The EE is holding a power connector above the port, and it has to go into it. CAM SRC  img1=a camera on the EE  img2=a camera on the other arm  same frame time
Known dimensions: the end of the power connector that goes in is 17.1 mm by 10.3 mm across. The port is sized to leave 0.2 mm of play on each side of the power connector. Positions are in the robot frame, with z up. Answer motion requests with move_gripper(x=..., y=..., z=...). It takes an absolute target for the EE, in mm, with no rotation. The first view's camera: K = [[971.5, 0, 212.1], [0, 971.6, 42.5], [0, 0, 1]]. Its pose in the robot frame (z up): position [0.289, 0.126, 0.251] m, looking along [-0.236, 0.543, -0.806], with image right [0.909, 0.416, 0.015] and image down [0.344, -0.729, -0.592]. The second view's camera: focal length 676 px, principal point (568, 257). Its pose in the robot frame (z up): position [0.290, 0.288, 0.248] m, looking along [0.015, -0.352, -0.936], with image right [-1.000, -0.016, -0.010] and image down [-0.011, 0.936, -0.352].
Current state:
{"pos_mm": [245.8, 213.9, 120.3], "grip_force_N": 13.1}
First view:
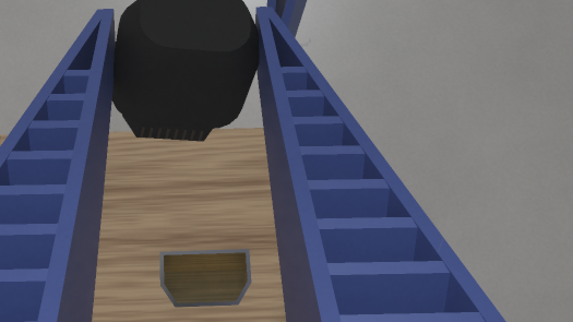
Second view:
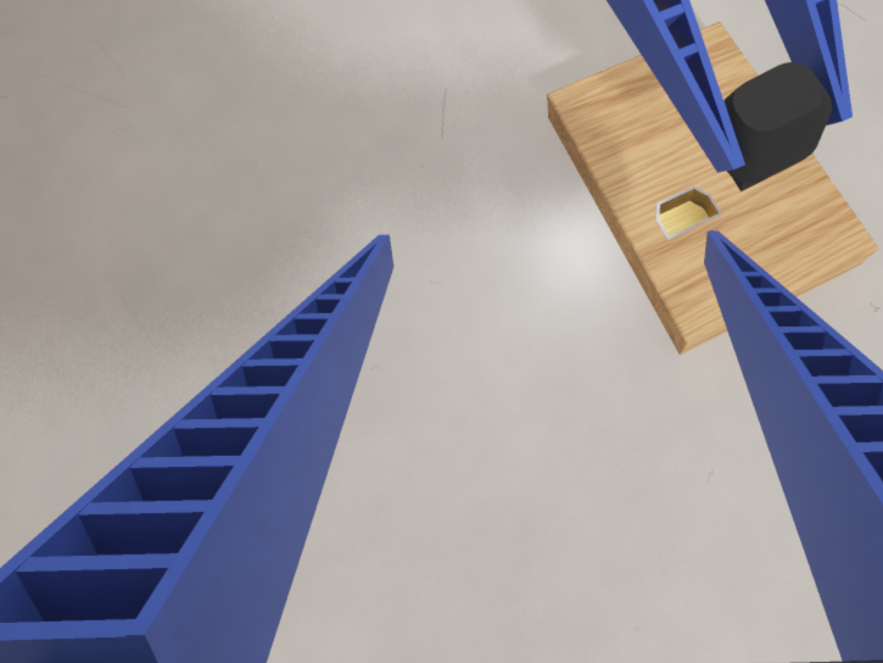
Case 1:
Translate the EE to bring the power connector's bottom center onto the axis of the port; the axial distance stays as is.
move_gripper(x=256.7, y=206.5, z=120.3)

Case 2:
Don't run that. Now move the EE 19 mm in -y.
move_gripper(x=245.8, y=194.9, z=120.3)
